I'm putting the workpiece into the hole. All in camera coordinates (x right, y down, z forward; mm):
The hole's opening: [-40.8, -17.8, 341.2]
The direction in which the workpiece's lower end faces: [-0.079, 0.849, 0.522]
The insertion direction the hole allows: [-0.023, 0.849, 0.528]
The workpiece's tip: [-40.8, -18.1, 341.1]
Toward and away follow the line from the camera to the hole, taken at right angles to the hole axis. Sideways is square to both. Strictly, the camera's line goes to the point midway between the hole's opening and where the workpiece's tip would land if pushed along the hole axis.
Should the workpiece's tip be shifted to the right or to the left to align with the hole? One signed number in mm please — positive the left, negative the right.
0.1
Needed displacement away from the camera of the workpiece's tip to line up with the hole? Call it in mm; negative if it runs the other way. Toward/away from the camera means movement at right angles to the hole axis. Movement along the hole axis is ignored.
-0.1
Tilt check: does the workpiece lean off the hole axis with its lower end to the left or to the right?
left
